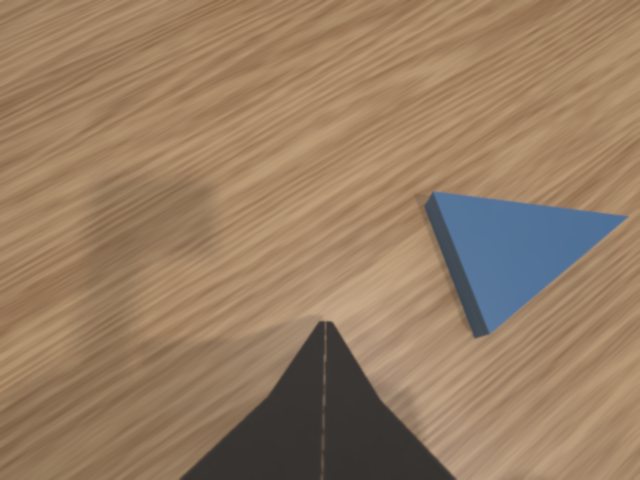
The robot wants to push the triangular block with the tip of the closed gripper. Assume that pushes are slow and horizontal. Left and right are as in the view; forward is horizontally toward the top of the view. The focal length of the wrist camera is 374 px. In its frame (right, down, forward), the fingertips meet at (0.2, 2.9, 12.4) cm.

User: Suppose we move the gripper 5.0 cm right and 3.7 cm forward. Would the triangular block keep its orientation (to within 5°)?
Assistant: No.

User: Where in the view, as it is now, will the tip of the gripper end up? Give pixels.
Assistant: (463, 222)

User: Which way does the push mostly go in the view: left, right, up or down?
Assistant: right
